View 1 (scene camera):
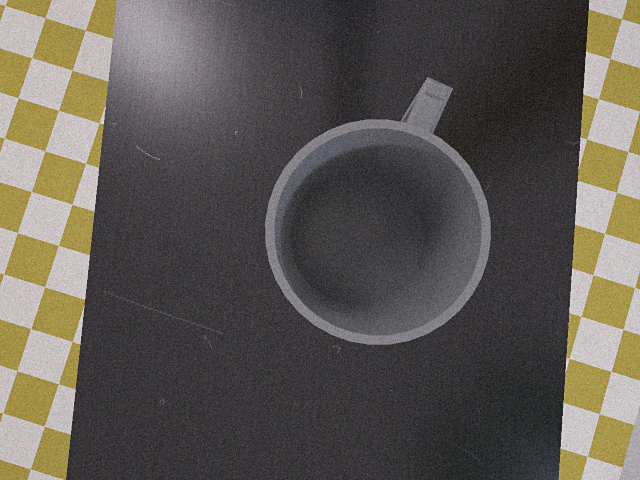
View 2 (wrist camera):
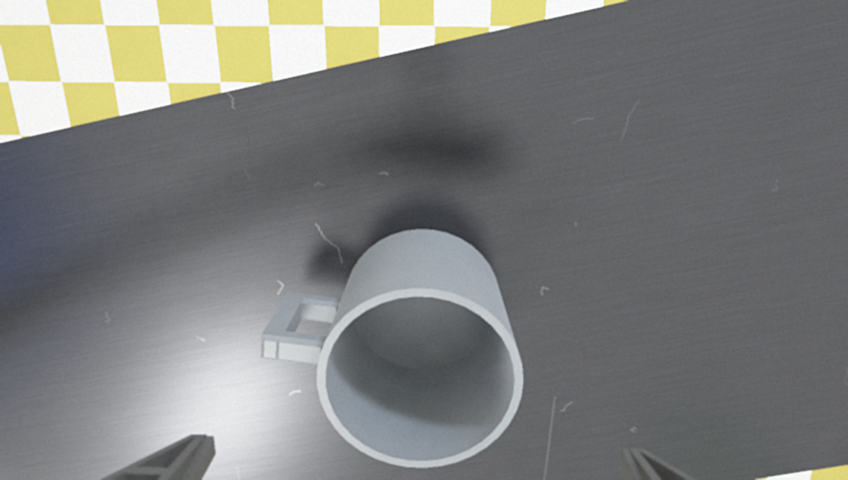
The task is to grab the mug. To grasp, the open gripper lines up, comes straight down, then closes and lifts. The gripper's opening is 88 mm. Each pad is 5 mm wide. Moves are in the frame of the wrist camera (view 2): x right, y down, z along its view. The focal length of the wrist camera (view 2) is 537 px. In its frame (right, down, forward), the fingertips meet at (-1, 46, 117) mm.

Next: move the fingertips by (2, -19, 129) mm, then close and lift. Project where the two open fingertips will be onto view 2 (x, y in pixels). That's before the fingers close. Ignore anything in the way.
(329, 295) and (521, 301)

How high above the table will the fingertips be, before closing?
50 mm

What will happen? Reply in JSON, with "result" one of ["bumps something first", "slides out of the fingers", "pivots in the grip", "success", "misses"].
{"result": "success"}
